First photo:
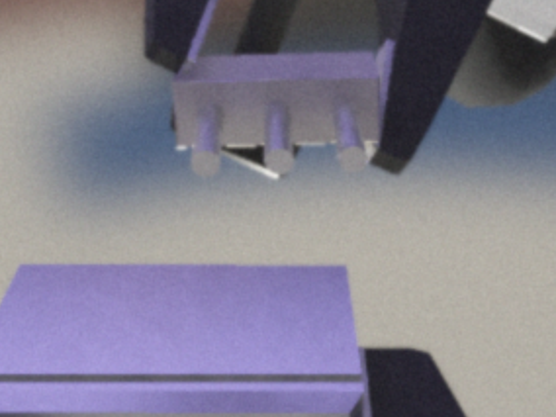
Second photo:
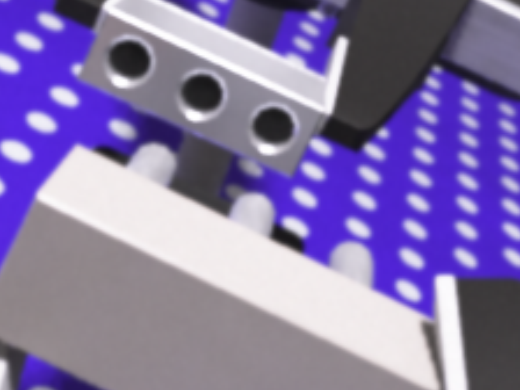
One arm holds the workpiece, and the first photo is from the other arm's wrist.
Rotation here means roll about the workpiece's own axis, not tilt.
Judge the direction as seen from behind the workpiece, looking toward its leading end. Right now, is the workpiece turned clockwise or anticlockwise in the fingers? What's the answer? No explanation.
clockwise
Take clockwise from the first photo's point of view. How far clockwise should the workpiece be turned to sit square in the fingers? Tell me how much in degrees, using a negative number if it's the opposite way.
28
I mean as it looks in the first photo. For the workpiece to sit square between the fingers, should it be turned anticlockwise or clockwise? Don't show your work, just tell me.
clockwise
